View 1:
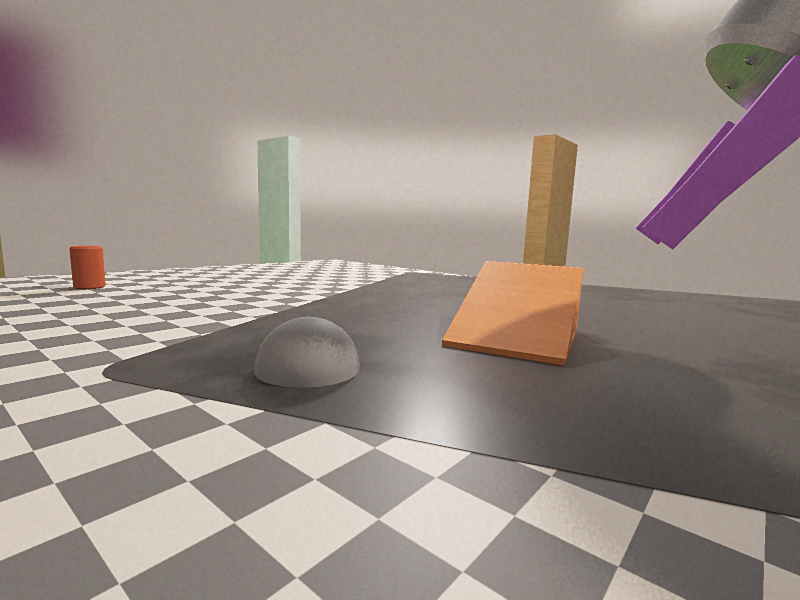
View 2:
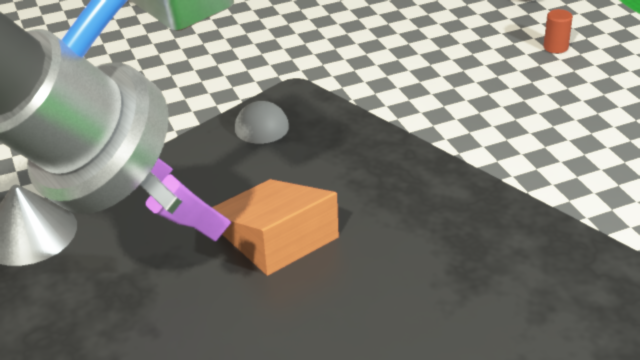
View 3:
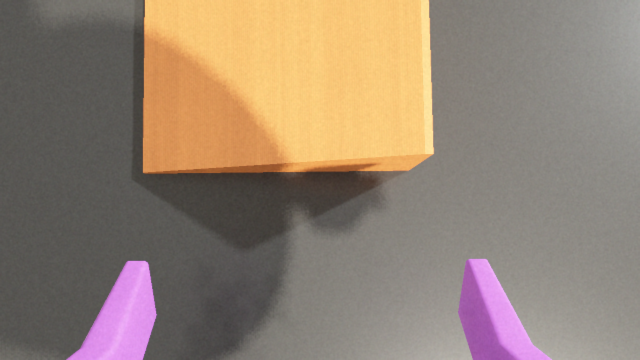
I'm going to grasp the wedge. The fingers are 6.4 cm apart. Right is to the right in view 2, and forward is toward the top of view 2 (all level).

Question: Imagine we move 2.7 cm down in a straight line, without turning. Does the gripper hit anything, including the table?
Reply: No
